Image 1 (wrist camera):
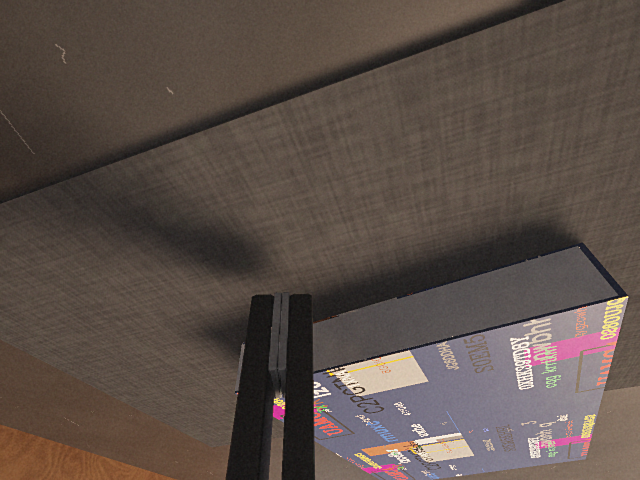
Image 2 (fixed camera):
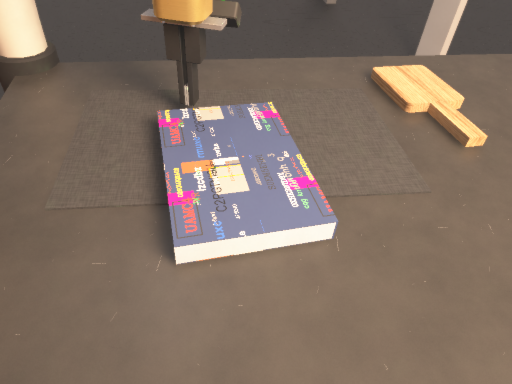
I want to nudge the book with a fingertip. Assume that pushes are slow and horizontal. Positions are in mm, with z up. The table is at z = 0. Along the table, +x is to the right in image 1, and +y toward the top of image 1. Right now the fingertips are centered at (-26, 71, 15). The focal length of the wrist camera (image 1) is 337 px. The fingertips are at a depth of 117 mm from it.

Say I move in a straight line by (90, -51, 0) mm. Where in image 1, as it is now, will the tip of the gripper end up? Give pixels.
(490, 369)

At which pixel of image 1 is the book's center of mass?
(447, 412)

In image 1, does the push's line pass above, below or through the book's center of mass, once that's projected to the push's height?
Above it

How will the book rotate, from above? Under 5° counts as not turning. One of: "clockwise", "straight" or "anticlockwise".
clockwise
